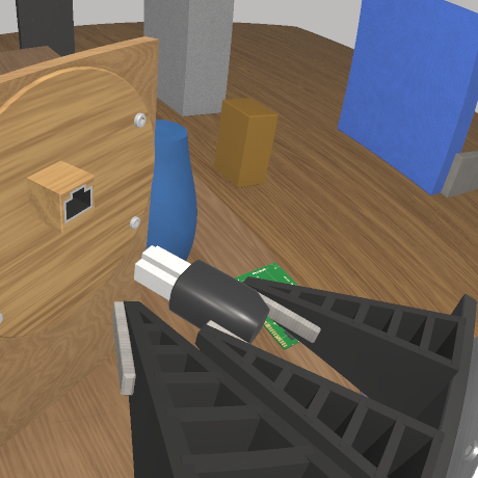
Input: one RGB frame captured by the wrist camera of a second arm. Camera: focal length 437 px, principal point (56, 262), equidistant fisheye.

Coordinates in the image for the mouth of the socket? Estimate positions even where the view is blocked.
(78, 204)
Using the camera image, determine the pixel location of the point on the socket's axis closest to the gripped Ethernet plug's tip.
(153, 243)
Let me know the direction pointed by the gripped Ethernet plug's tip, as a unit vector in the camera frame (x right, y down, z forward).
[-0.70, -0.45, 0.55]
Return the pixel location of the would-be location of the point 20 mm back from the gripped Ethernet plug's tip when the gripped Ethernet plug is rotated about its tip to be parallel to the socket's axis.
(197, 292)
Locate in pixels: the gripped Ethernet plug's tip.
(145, 262)
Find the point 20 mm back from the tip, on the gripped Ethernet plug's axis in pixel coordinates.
(197, 292)
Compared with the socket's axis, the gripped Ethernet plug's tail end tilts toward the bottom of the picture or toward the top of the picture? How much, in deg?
0°
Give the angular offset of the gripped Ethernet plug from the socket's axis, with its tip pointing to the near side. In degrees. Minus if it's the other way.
1
